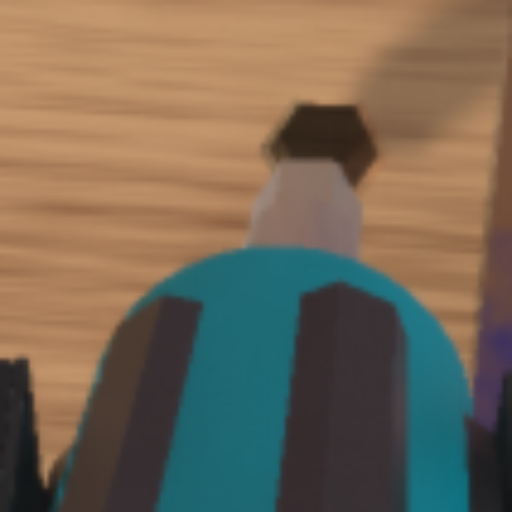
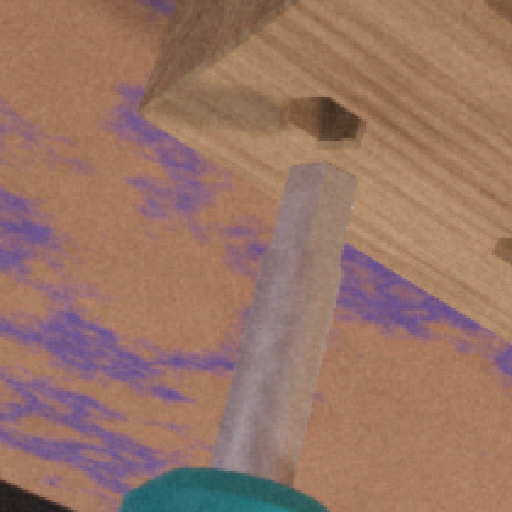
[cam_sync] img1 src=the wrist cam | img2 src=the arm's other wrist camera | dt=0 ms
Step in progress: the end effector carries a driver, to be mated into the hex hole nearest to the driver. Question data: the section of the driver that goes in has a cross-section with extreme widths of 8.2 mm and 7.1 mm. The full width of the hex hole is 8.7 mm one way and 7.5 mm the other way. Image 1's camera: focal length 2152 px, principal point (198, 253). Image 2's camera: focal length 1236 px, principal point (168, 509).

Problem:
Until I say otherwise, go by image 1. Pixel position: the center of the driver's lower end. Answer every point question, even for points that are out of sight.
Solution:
(308, 202)
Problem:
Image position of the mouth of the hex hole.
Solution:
(324, 153)
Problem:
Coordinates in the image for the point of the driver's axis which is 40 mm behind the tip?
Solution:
(279, 437)
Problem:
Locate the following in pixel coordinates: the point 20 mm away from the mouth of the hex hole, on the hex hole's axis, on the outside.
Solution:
(329, 236)
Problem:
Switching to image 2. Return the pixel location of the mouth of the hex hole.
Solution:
(321, 124)
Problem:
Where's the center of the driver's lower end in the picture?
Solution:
(323, 179)
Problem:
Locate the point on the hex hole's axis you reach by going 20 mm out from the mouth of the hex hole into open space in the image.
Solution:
(267, 292)
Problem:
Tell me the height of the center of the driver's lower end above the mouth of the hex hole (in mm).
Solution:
6.7 mm
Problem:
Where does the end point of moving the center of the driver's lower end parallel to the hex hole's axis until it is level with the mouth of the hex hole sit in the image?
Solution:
(341, 124)
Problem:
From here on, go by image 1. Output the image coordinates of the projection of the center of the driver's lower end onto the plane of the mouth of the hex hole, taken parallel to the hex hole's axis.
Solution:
(307, 175)
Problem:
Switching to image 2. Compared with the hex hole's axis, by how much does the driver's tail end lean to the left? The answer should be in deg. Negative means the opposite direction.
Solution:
-3
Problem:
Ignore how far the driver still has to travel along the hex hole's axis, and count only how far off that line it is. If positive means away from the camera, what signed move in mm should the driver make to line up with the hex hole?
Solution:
+1.2 mm
